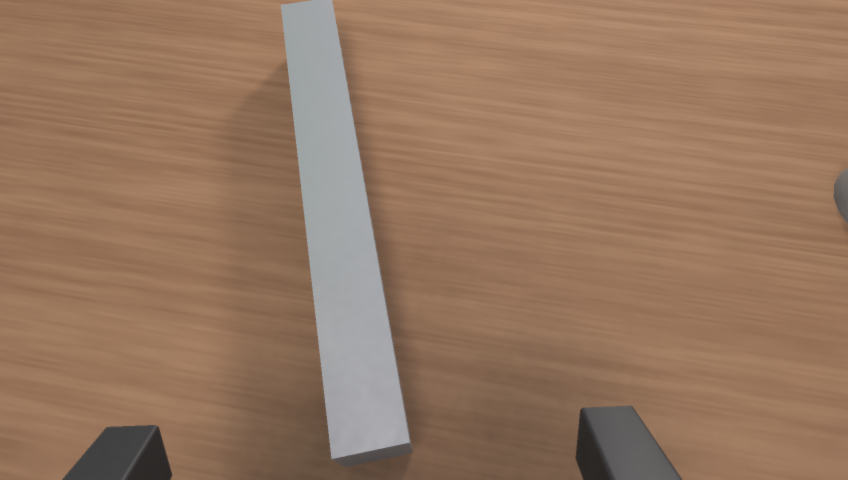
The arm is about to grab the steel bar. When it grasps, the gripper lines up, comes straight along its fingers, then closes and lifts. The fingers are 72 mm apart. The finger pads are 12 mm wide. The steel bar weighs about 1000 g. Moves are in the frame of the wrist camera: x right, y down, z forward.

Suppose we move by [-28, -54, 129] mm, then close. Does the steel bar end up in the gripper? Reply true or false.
true

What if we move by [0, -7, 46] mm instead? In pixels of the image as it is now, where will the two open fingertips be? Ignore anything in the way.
[250, 354] and [528, 343]

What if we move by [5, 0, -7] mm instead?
[174, 468] and [618, 450]

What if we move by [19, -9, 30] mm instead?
[309, 360] and [621, 347]

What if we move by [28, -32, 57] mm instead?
[362, 257] and [620, 247]

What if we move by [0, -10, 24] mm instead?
[217, 363] and [546, 350]

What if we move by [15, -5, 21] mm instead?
[284, 388] and [621, 374]

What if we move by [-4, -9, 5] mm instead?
[154, 391] and [546, 375]

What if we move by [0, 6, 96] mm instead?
[295, 363] and [500, 355]
